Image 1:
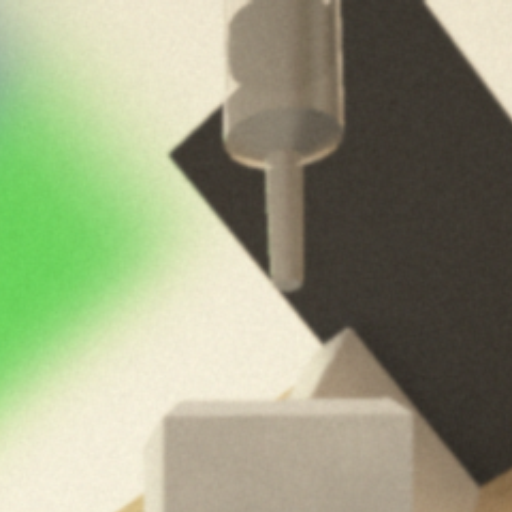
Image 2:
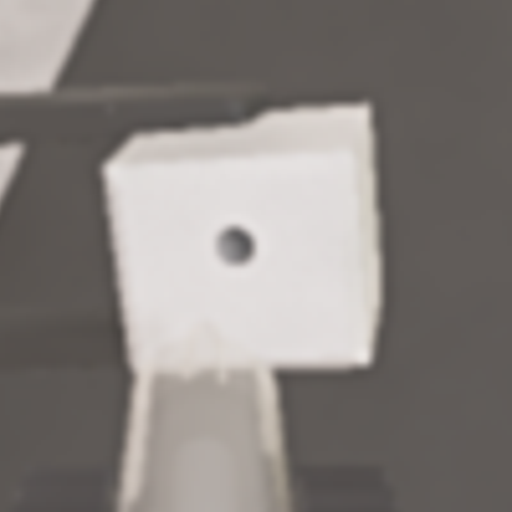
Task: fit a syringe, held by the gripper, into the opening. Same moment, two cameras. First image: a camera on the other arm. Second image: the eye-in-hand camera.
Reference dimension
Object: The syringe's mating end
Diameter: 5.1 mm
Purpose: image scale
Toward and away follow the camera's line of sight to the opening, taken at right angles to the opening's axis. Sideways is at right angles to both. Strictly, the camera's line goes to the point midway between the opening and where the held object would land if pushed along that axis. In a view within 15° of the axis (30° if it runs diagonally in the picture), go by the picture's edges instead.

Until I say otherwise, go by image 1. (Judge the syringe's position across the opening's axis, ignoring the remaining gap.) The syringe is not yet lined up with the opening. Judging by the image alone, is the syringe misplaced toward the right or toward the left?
Toward the right
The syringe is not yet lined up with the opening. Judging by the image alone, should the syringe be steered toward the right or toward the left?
Toward the left
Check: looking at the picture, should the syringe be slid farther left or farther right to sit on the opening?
Farther left
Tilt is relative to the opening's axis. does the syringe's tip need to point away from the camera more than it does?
yes
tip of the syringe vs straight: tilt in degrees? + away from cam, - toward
-10°
